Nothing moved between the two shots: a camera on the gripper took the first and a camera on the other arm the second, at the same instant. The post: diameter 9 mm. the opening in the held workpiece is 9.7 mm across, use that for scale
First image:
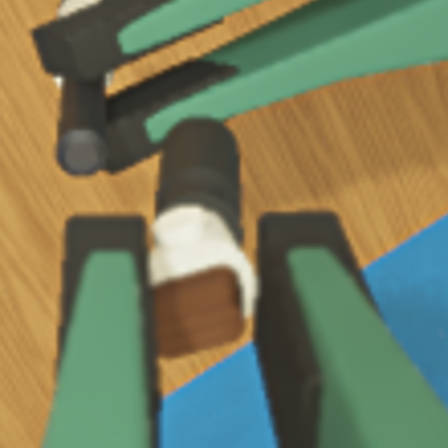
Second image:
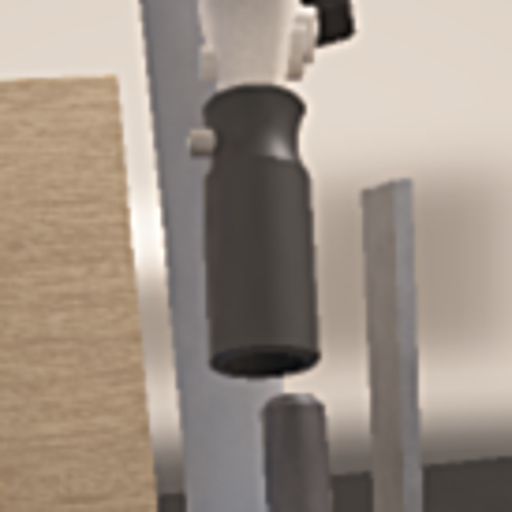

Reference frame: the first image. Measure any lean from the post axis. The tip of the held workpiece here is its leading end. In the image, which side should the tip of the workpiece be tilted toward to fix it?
Left
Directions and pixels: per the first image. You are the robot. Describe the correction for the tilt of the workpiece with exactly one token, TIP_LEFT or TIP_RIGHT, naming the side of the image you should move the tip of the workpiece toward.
TIP_LEFT
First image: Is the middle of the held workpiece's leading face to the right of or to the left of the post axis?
Right
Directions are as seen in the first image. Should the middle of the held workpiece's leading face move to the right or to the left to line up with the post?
Left
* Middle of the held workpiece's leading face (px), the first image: x=199, y=151
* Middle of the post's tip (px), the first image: x=81, y=157
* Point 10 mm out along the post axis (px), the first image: x=80, y=180
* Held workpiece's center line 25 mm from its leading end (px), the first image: x=198, y=213
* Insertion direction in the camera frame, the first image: [-0.03, -0.34, 0.94]
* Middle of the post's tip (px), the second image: x=291, y=396
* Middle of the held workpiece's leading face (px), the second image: x=264, y=364
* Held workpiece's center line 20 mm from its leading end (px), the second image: x=257, y=206
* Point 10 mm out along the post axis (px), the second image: x=286, y=325
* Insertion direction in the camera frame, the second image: [0.06, 1.00, -0.08]
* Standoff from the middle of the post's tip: 0.8 mm
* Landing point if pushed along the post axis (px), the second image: x=264, y=371
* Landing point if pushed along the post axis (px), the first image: x=199, y=149
